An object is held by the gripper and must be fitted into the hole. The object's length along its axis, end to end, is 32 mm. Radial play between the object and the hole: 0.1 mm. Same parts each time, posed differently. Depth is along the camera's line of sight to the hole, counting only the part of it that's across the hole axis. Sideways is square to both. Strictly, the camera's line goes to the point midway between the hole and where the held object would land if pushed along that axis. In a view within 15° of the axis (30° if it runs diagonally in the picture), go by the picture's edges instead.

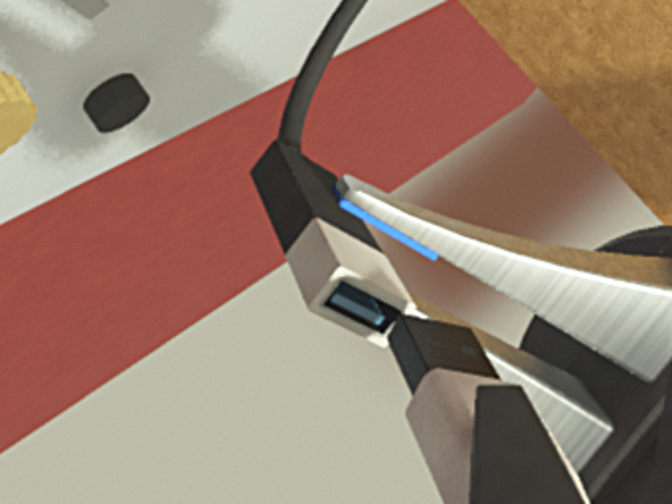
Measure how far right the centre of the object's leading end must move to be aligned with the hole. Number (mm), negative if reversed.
-6

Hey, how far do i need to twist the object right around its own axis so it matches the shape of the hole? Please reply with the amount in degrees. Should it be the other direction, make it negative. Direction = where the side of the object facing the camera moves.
14

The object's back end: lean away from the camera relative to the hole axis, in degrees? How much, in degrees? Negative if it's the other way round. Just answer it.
1

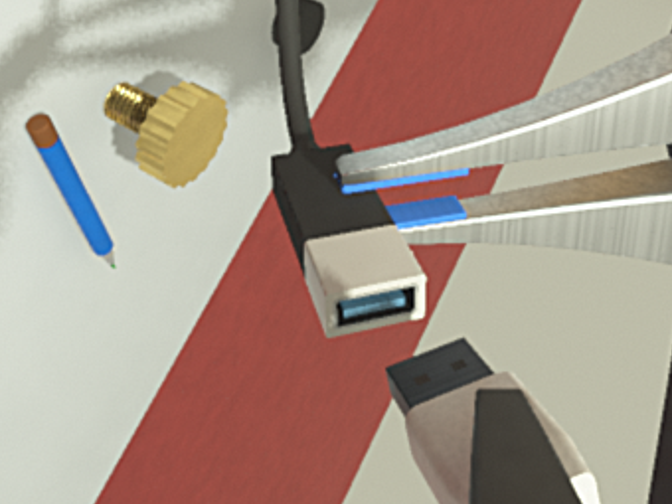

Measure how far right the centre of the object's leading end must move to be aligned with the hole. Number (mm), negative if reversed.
-3

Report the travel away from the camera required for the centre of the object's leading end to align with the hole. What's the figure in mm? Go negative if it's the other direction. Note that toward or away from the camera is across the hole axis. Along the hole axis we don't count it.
-2

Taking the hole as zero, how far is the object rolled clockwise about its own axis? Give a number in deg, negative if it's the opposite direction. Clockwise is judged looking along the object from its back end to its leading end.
-8

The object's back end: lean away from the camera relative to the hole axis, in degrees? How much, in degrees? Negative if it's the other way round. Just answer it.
-13

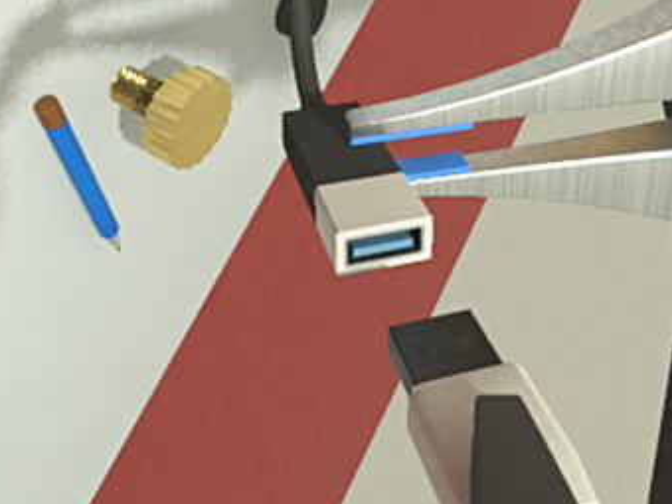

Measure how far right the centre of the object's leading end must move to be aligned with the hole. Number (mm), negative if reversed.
0

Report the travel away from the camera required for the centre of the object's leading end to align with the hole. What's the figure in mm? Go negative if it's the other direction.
0

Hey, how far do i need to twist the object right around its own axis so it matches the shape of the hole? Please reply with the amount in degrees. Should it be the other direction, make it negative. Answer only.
0

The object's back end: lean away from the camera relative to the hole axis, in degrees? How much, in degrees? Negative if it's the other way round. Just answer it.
0
